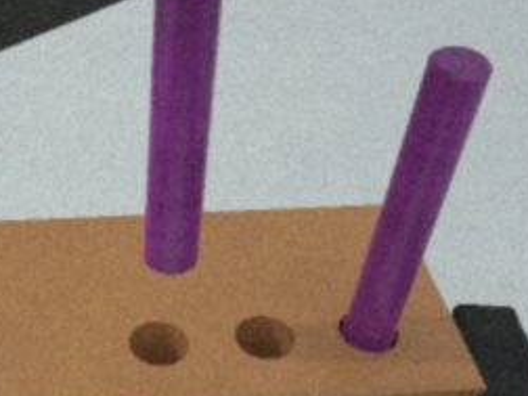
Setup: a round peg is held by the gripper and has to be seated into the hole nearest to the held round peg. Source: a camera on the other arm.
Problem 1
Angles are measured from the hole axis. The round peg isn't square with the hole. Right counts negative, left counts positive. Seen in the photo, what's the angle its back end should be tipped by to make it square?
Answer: -3°
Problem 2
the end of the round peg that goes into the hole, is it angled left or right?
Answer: right
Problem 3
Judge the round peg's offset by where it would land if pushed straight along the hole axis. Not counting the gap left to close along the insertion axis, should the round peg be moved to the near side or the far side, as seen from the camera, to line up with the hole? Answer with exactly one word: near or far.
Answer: near
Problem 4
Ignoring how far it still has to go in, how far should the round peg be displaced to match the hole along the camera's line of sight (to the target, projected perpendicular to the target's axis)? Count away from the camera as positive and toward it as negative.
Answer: -1.0 mm
